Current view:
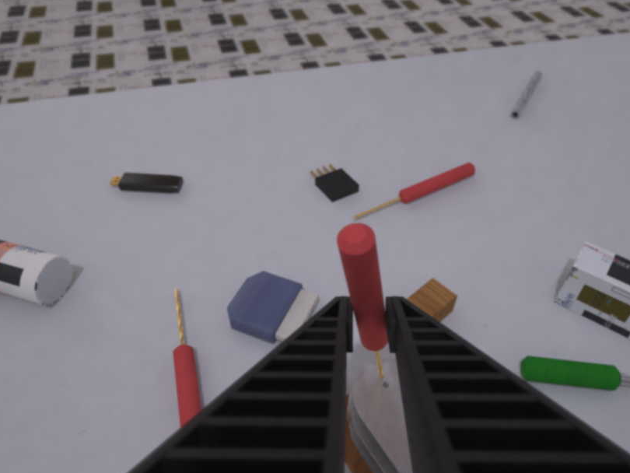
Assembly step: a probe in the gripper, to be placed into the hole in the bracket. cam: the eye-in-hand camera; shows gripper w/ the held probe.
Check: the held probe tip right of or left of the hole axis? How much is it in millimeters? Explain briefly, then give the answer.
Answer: Leading end at (382, 378), hole at (385, 385)
Gap along the axis ≈ 0.2 mm
Pushed straight in, it lands at (382, 379)
Its miss has a component of 4.8 px left
Scale that way ≈ 2.52 px/mm
Offset = 4.8 / 2.52 = 1.9 mm
Answer: 1.9 mm left

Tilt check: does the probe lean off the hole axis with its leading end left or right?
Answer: Right

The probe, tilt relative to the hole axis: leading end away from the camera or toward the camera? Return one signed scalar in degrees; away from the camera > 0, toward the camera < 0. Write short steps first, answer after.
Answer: Leading end at (382, 378)
50 mm back along its center line: (372, 326)
If it were straight, that would be at (397, 301)
The difference has a component of 26.7 px toward the camera
At about 2.42 px/mm, that's 26.7 / 2.42 = 11.0 mm
Its top leans asin(11.0 / 50) = 13° that way, so its leading end points away from the camera
Answer: 13

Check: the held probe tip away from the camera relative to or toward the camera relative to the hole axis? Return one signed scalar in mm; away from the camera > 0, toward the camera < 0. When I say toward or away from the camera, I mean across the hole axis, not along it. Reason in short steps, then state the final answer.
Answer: Leading end at (382, 378), hole at (385, 385)
Gap along the axis ≈ 0.2 mm
Pushed straight in, it lands at (382, 379)
Its miss has a component of 4.8 px away from the camera
Scale that way ≈ 2.22 px/mm
Offset = 4.8 / 2.22 = 2.2 mm
Answer: 2.2

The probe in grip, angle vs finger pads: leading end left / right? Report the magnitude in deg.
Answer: 6 deg right

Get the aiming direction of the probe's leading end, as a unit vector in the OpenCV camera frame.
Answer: [0.14, 0.58, 0.80]

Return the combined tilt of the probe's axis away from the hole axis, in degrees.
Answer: 15

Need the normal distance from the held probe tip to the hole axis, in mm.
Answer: 2.9
